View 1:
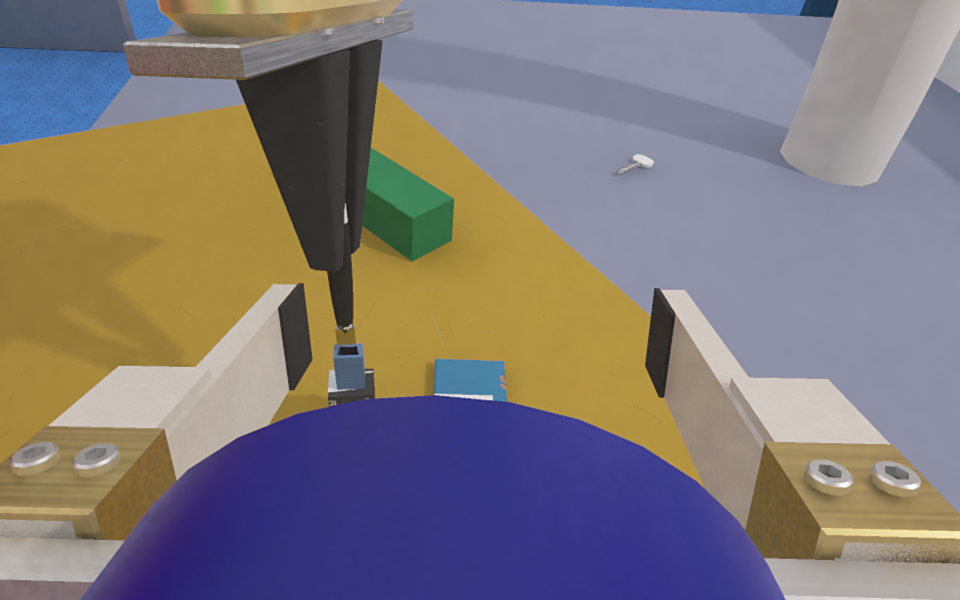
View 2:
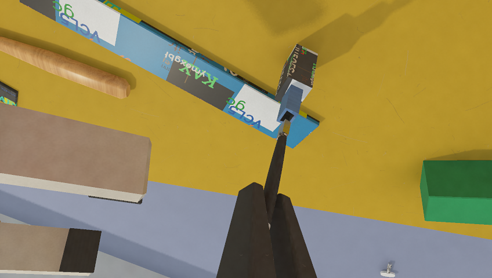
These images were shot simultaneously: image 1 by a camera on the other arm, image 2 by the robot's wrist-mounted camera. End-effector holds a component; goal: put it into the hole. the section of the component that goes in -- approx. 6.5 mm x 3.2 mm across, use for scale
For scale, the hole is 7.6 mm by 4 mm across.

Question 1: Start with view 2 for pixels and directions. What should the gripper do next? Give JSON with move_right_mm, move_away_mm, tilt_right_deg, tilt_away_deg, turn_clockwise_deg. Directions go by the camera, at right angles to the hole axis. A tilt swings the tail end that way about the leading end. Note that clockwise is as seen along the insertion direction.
{"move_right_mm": 0.2, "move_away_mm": 0.3, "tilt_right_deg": 0, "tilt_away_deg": 0, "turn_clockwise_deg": 0}
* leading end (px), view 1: (346, 341)
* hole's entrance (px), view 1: (348, 350)
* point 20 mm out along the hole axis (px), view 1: (344, 310)
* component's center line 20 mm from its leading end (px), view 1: (342, 299)
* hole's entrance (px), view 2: (287, 117)
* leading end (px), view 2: (285, 124)
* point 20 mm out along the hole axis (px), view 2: (280, 149)
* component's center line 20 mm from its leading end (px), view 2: (278, 157)
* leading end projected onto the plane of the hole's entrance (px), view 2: (287, 117)
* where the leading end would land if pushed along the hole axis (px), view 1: (347, 351)
